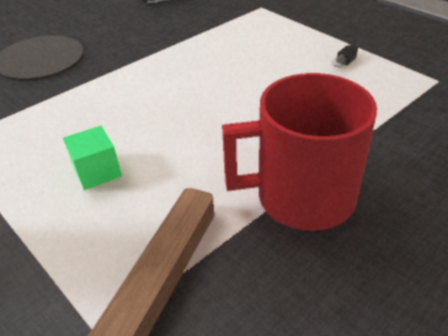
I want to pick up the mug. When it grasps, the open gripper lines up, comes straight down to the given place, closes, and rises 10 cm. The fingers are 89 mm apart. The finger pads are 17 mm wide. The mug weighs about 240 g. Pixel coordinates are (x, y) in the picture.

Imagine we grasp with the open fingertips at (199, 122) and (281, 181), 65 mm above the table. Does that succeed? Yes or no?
Yes
